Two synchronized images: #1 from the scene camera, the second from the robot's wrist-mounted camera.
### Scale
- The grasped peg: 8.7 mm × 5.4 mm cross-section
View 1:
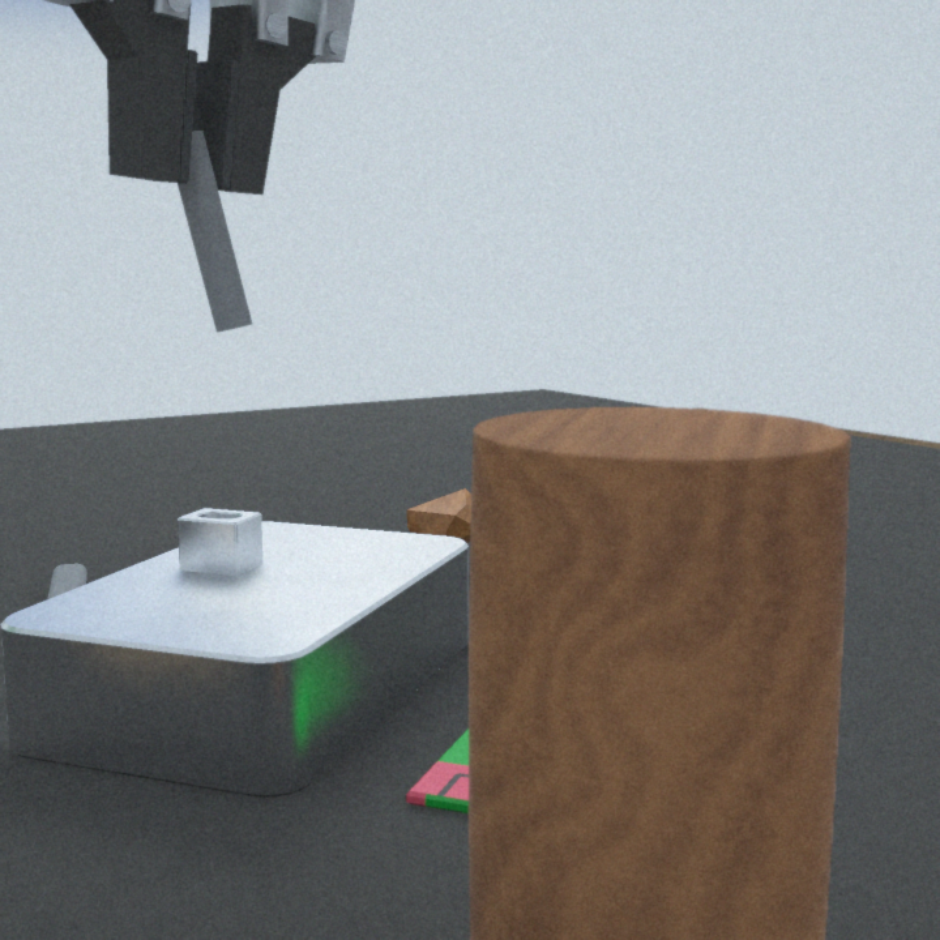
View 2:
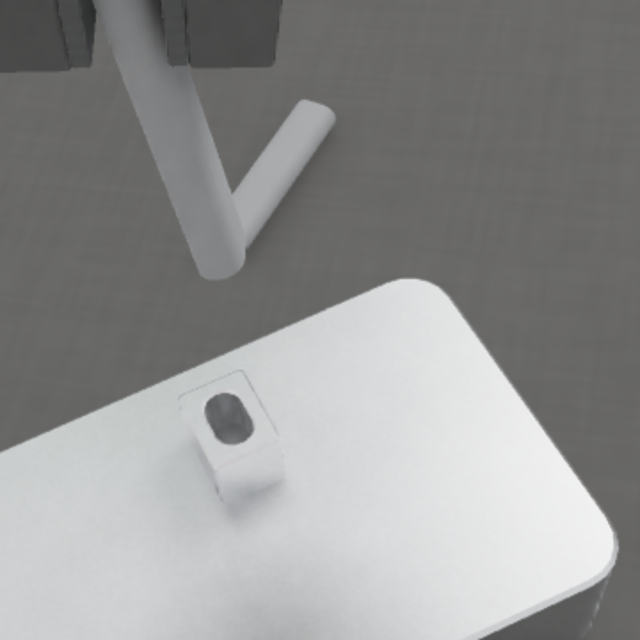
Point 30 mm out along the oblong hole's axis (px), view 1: [214, 366]
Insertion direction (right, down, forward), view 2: [0.14, 0.50, 0.86]
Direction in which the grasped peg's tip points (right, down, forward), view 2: [0.29, 0.61, 0.73]
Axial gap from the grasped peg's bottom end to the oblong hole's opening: 37.4 mm
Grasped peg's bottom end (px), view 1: [234, 328]
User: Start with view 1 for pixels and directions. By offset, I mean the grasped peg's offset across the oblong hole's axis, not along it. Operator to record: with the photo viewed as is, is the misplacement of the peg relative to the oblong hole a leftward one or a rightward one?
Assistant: Rightward
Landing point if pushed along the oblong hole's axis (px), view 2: [255, 426]
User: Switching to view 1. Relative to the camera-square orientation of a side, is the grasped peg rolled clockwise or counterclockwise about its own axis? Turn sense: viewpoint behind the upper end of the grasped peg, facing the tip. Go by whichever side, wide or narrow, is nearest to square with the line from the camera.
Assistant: Counterclockwise
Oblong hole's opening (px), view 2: [228, 417]
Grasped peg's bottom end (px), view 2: [222, 253]
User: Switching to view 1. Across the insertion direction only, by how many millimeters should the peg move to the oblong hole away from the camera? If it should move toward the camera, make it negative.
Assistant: -0.7 mm
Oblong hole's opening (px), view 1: [219, 515]
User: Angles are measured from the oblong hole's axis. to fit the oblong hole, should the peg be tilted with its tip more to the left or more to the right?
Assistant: left
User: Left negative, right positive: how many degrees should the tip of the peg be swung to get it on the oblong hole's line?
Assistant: -13°
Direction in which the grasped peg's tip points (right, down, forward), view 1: [0.22, 0.96, 0.17]
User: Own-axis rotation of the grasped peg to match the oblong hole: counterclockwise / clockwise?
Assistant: Counterclockwise
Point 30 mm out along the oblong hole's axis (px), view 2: [198, 284]
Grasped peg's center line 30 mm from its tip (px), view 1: [194, 176]
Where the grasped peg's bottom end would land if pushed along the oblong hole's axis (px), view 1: [240, 513]
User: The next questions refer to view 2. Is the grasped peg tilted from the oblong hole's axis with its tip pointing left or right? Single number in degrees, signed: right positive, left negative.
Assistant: 7
